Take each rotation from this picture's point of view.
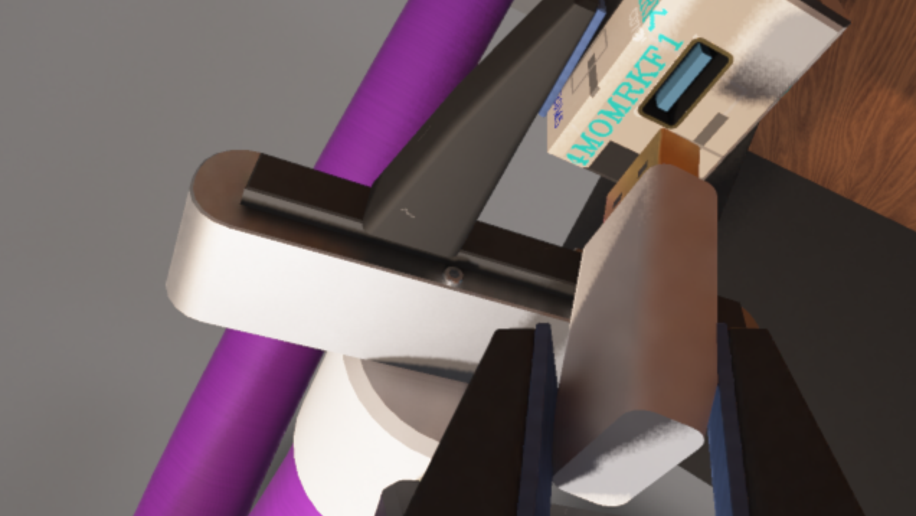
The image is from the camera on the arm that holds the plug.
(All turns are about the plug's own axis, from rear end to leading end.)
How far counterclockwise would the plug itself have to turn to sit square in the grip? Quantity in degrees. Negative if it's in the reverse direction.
30
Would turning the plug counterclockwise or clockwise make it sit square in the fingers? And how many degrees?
counterclockwise, 30 degrees
